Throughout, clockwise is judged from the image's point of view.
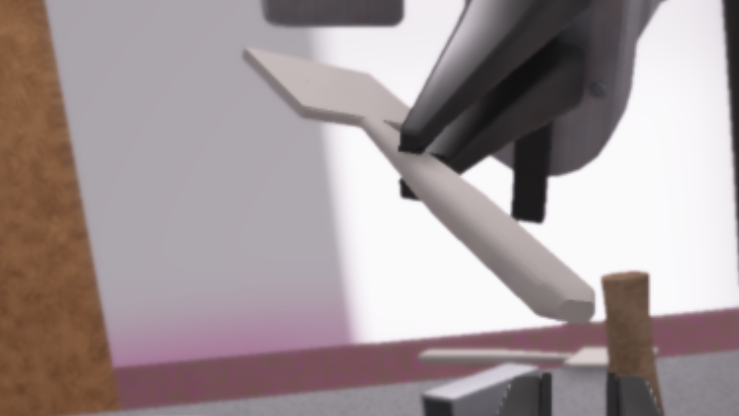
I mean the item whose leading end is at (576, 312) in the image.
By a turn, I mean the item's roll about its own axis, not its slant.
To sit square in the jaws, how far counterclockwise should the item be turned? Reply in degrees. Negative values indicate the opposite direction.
16
